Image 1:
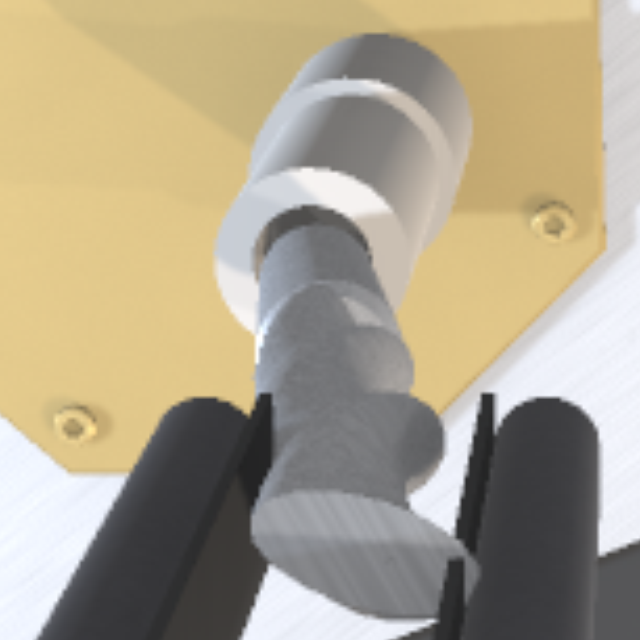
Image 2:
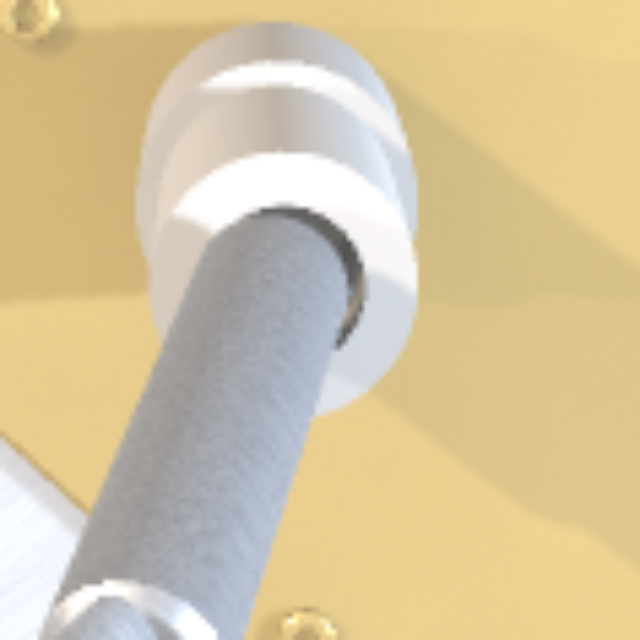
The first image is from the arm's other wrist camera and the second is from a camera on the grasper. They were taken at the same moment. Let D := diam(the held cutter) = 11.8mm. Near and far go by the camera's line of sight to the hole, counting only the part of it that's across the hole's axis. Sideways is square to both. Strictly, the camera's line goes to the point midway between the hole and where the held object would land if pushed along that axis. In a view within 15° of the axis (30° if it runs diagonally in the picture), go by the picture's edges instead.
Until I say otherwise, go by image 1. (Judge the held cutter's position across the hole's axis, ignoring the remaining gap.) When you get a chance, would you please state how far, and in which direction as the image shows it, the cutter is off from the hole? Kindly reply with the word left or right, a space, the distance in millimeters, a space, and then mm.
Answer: right 1 mm
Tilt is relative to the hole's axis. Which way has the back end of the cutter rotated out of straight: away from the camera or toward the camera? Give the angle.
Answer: Toward the camera, 15.3°
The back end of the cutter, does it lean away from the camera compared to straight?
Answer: No
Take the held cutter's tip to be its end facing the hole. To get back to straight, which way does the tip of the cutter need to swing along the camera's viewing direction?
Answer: Toward the camera
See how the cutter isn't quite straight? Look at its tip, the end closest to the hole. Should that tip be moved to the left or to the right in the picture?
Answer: Right
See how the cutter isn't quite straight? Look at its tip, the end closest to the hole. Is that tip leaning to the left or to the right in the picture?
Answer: Left
